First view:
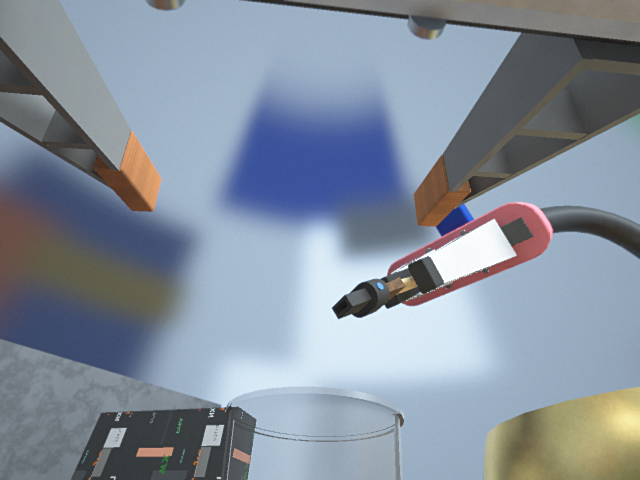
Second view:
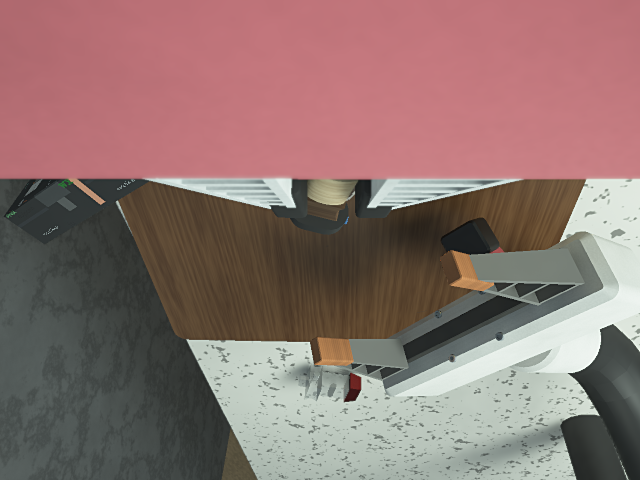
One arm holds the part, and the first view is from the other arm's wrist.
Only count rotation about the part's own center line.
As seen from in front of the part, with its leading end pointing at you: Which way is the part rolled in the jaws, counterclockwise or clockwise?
counterclockwise
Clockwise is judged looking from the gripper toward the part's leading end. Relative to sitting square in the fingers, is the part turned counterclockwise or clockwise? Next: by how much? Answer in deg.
clockwise, 12°
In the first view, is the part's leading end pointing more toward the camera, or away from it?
toward
